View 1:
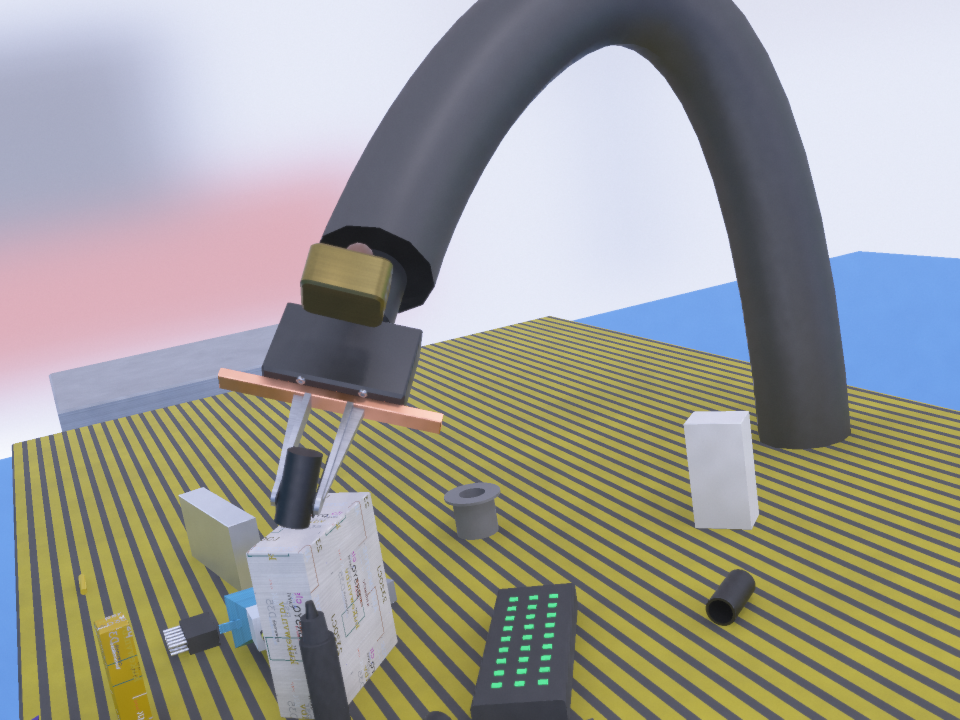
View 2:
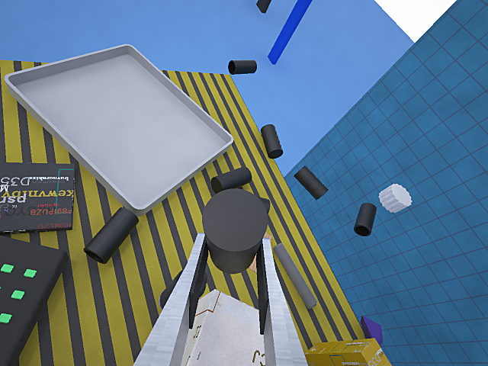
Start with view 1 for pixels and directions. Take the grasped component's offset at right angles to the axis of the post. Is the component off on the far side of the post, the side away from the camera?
Yes
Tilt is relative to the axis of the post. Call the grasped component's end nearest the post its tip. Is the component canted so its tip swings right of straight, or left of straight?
Left
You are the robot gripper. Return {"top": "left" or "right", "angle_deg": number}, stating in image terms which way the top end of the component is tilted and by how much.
{"top": "right", "angle_deg": 21}
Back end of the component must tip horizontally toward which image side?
Left
